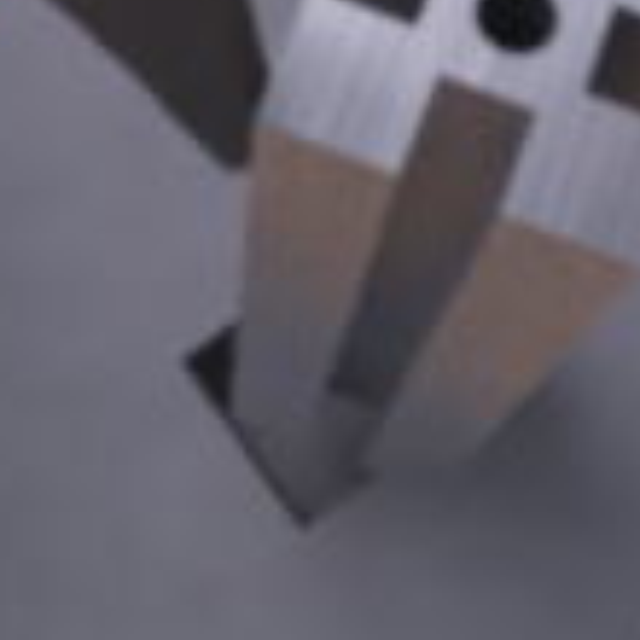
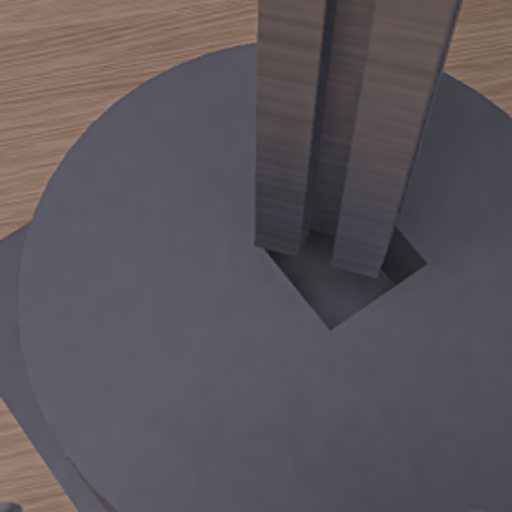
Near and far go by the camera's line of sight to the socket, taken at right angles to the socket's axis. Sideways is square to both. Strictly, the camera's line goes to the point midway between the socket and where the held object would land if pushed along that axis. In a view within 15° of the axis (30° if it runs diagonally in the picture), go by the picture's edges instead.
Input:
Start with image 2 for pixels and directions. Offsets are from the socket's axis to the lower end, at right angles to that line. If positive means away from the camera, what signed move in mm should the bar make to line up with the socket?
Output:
-5.0 mm
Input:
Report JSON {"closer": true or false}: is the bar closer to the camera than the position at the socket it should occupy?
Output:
{"closer": false}
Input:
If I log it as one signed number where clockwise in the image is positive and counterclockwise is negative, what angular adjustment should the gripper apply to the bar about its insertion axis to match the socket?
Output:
34°
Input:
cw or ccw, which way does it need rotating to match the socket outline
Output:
cw
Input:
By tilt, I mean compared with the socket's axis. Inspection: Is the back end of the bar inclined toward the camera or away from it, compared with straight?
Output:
The back end is inclined 6° away from the camera.
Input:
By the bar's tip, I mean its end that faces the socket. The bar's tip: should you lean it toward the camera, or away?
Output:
away
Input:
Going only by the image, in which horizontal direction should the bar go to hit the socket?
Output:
Rightward
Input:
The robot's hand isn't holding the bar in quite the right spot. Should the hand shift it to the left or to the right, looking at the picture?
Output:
It should shift it to the right.
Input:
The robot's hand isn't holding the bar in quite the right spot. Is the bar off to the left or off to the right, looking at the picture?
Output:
It's off to the left.
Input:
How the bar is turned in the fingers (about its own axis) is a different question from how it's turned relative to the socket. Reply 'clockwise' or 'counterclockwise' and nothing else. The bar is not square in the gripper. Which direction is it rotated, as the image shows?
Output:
clockwise
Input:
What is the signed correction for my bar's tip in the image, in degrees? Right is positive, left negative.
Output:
-8°
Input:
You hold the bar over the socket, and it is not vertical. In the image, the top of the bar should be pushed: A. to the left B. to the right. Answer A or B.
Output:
B
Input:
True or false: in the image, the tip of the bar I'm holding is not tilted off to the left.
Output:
True
